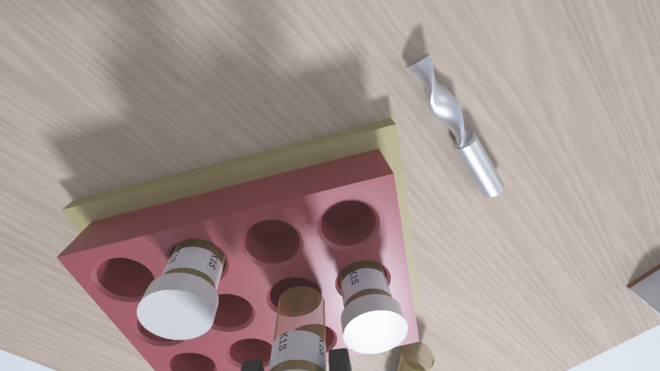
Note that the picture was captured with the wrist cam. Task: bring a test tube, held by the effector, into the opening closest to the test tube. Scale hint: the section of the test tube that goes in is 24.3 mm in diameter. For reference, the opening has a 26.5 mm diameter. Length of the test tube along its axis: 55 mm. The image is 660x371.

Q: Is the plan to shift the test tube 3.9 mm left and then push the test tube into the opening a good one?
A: Not yet. Swing the test tube's rear end 3.4 degrees right, pivoting on its tip. Then make that move, and slide it straight in.

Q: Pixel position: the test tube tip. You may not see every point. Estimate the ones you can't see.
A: [301, 301]

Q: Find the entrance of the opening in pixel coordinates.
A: [294, 297]

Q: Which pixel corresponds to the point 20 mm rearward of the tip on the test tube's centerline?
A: [299, 335]

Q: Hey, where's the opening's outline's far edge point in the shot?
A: [294, 314]

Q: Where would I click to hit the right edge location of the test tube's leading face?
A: [322, 302]

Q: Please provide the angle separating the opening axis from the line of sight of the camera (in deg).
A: 48.1 degrees

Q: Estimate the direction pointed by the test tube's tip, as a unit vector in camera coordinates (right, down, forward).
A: [-0.02, -0.45, 0.89]

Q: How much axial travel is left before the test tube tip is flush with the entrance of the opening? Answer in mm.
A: 2.2 mm

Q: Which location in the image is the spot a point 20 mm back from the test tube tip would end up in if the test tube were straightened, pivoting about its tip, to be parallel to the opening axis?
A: [302, 335]

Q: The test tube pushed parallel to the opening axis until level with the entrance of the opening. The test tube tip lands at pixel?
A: [301, 298]
